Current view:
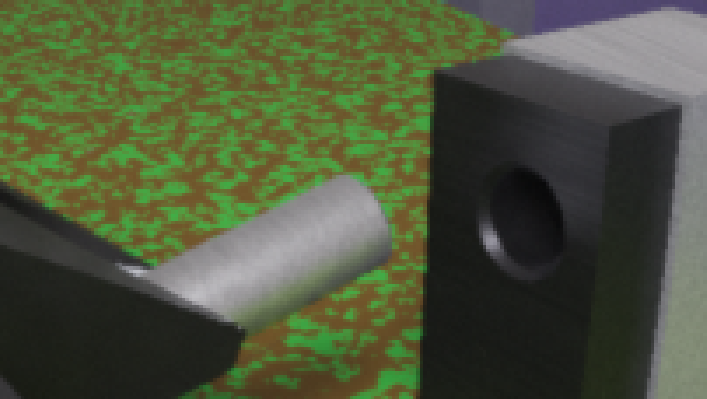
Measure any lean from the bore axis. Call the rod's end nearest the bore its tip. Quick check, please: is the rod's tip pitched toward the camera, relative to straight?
Yes

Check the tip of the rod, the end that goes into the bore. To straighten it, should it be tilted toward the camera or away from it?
Away from it

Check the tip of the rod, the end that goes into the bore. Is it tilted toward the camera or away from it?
Toward the camera

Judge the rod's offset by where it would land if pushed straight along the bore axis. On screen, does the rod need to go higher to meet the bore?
No

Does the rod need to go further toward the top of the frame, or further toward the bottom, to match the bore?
Further toward the bottom

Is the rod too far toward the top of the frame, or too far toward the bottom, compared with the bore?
Too far toward the top

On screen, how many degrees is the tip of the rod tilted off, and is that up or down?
10°, up

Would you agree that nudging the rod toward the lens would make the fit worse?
No

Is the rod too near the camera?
No
